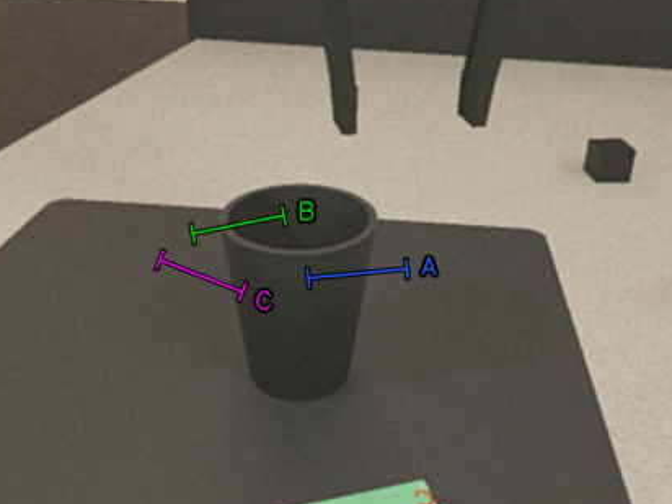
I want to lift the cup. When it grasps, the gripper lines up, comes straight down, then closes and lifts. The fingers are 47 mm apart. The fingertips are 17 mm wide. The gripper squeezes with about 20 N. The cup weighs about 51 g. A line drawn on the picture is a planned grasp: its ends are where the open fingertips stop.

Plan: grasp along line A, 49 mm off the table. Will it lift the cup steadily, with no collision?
Yes.
